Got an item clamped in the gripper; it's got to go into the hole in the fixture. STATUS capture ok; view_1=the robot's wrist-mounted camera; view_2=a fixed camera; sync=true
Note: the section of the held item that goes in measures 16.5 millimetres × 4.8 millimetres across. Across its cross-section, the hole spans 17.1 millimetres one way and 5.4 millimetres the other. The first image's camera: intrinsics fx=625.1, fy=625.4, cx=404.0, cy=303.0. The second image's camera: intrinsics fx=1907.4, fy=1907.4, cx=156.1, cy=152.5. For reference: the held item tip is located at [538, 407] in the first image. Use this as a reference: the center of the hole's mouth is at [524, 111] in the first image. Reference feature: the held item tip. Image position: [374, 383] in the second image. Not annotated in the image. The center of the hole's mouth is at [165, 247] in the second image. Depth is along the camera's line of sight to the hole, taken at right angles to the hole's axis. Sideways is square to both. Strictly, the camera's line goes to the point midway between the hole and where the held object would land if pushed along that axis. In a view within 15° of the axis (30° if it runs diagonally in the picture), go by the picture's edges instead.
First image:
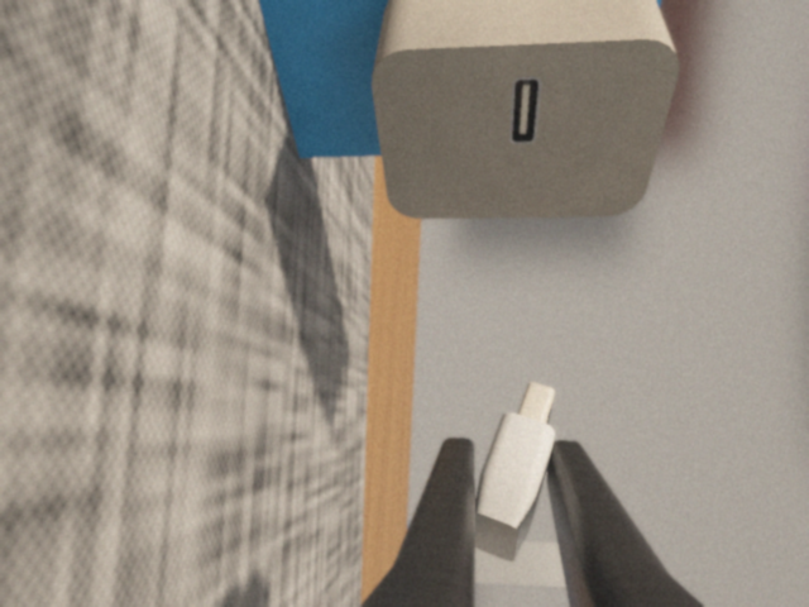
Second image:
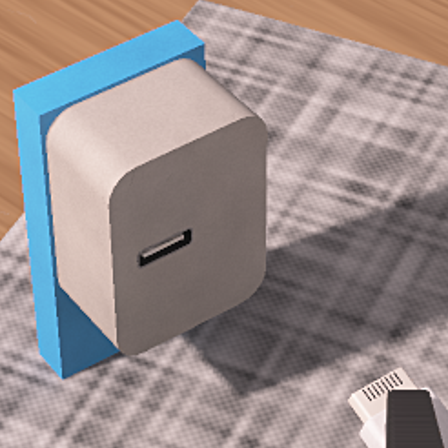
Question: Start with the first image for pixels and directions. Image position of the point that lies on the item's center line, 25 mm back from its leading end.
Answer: [495, 535]

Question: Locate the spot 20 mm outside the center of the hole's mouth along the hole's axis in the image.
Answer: [529, 165]

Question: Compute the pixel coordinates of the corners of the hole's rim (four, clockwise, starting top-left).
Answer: [515, 79], [539, 78], [533, 141], [511, 142]

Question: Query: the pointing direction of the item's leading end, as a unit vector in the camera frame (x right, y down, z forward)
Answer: [0.40, -0.73, 0.55]

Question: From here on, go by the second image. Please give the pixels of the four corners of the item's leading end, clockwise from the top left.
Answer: [351, 394], [402, 365], [397, 373], [346, 402]

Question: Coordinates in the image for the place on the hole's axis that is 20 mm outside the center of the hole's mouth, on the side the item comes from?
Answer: [207, 290]

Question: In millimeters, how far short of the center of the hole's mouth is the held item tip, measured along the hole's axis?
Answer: 72 mm

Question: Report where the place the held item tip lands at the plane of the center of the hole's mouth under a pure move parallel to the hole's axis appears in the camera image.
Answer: [210, 226]

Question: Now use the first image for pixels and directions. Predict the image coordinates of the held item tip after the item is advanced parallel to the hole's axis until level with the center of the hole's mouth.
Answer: [520, 162]

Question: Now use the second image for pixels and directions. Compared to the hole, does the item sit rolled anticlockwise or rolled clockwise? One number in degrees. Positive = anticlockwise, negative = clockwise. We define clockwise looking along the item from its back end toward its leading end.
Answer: 0

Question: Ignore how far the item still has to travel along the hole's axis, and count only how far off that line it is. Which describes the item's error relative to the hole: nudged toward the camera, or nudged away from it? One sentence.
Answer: It's nudged away from the camera.

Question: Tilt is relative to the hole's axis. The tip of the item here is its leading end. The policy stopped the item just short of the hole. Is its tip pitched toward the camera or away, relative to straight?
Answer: Its tip is pitched toward the camera.

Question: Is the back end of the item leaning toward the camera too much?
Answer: No

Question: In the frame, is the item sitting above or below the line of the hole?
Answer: Above

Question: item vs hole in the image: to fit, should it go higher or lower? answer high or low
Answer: low
